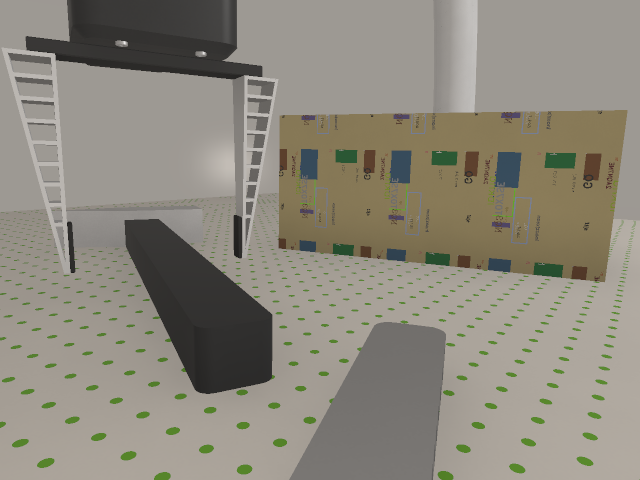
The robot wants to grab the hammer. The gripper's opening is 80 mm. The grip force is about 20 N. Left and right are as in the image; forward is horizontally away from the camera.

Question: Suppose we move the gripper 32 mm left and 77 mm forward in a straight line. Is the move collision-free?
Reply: Yes.
